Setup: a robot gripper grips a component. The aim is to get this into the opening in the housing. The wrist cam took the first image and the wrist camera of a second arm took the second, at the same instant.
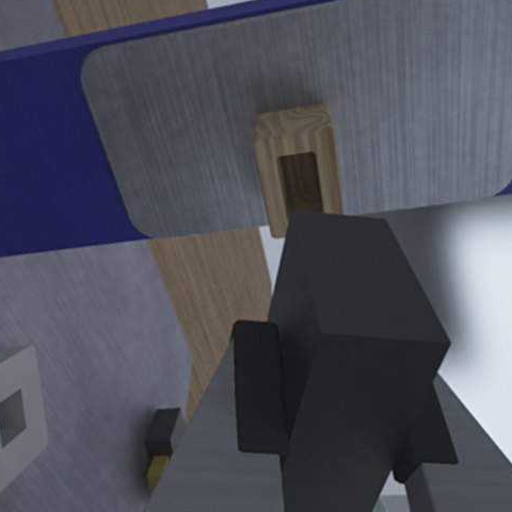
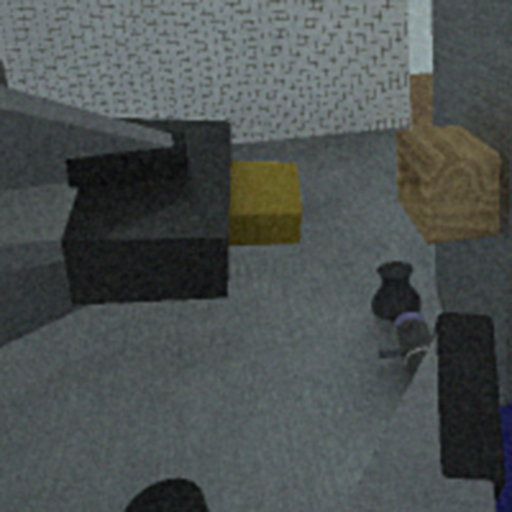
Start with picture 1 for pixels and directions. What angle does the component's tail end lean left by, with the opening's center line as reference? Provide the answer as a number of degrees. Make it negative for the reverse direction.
-6

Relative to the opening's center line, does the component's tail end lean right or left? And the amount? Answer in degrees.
Right, 6°

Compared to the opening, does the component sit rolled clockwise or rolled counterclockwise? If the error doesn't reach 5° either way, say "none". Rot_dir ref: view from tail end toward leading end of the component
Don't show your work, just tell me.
Clockwise

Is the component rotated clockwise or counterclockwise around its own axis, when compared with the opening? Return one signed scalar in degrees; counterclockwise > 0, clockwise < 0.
-19

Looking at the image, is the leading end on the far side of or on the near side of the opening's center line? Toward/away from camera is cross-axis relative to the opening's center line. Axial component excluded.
Far side

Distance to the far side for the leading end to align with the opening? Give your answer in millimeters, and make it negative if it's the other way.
-1.6

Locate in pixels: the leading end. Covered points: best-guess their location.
(301, 259)

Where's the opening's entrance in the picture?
(300, 188)

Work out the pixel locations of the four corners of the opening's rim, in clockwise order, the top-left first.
(275, 156), (315, 151), (324, 218), (287, 223)

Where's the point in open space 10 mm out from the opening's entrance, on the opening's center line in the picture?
(302, 211)

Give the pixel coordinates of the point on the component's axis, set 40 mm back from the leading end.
(345, 439)

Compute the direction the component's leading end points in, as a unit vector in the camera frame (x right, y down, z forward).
[-0.02, -0.50, 0.87]

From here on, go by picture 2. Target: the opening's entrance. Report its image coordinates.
(410, 183)

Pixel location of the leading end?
(298, 201)

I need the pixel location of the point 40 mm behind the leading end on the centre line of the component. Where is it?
(92, 202)

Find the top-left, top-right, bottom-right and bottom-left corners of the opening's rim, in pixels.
(400, 152), (420, 176), (421, 217), (401, 189)

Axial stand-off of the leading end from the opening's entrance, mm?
25.3 mm

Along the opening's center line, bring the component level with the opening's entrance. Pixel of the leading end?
(411, 189)

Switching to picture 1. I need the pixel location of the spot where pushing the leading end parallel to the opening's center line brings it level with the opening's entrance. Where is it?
(297, 194)
